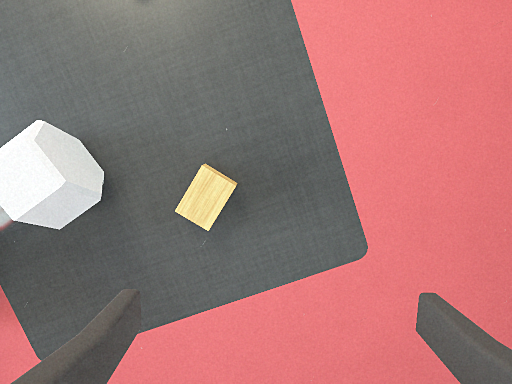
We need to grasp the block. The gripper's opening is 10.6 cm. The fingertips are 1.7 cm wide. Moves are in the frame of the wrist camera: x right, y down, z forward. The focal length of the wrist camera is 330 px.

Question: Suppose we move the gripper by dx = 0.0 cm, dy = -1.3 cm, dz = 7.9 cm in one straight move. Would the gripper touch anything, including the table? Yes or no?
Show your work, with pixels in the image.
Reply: Path of the gripper's tip: [279, 311] to [270, 244]
Height above the table: 13.3 cm to 5.3 cm
Nothing is in the way.
Answer: No
